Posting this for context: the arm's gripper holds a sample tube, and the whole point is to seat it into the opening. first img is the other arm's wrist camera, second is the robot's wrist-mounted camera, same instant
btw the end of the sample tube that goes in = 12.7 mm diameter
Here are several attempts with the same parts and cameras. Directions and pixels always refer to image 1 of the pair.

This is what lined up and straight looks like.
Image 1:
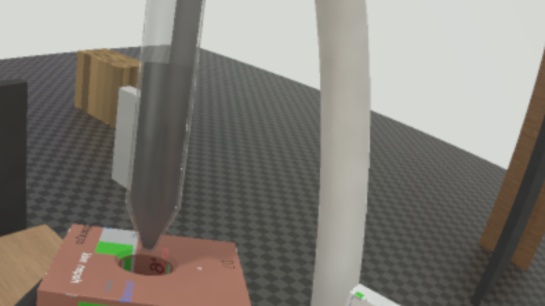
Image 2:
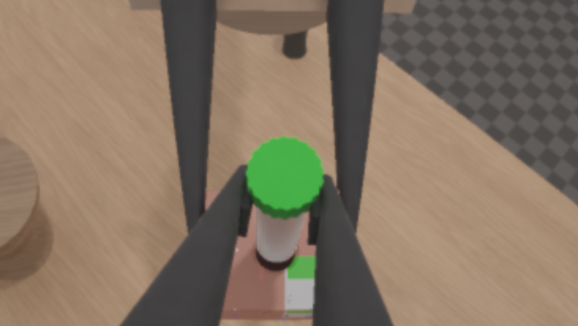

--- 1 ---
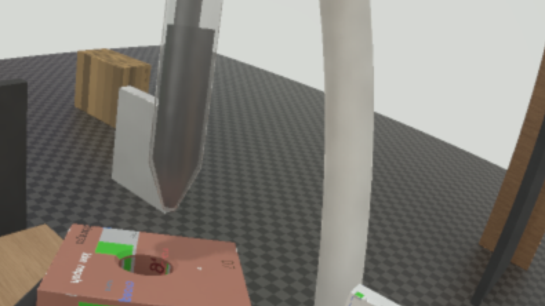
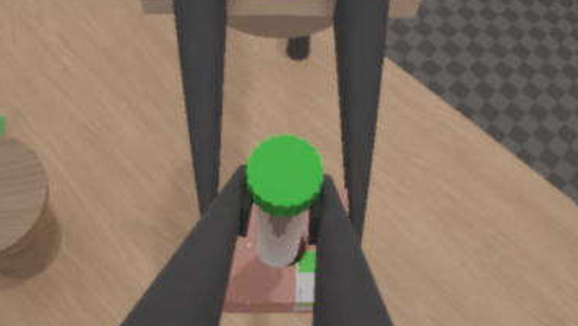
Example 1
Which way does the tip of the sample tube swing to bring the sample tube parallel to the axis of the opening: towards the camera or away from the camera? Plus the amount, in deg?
towards, 2°

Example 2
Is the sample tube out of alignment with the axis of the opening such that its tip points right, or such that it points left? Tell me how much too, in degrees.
0°

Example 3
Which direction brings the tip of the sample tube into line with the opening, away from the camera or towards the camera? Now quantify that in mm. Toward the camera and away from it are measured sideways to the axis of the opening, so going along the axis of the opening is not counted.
towards, 6 mm

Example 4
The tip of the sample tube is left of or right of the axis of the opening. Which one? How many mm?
right, 4 mm

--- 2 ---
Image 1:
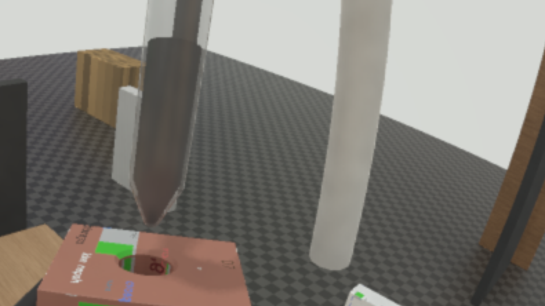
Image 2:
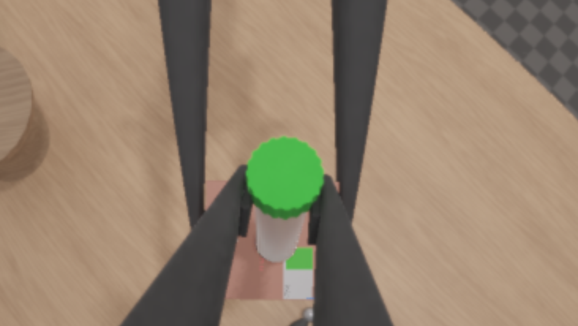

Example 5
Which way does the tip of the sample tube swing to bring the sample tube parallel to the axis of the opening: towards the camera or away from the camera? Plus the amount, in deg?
towards, 16°

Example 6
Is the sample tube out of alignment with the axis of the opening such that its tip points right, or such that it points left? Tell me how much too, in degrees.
left, 1°

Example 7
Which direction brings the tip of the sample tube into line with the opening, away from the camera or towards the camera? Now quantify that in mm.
towards, 2 mm

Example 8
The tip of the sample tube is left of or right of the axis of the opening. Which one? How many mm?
0 mm

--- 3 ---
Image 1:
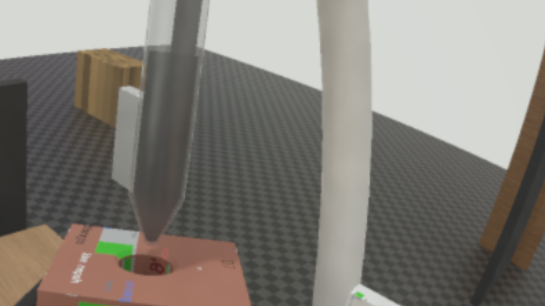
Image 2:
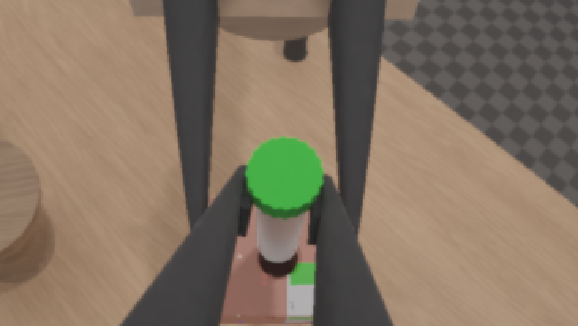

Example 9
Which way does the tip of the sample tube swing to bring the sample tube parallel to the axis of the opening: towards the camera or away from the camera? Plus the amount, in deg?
0°

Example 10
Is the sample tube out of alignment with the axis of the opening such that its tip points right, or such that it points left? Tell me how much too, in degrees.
0°

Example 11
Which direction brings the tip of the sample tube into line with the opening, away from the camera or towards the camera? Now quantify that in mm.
away, 2 mm

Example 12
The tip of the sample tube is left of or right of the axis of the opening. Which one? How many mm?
right, 1 mm

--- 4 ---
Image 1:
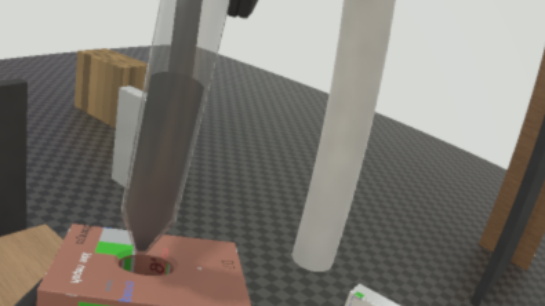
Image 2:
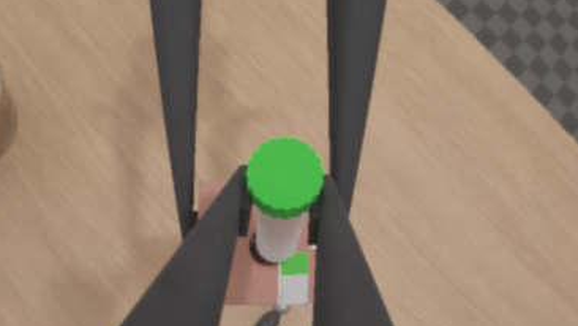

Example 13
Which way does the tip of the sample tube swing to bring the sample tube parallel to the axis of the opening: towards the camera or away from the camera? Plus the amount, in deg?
towards, 18°

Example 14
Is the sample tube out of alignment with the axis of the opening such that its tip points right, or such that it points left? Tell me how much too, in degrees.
left, 5°

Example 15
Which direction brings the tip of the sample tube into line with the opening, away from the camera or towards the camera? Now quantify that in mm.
towards, 1 mm

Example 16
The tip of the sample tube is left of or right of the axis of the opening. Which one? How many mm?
left, 2 mm
